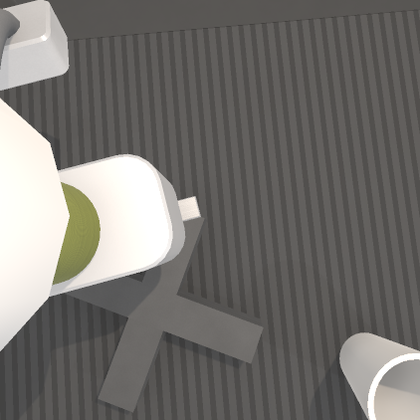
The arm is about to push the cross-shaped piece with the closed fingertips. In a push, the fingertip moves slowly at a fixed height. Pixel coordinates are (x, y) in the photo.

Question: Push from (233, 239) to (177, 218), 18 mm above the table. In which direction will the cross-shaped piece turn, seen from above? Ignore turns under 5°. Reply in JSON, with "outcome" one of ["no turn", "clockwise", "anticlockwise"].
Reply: {"outcome": "anticlockwise"}
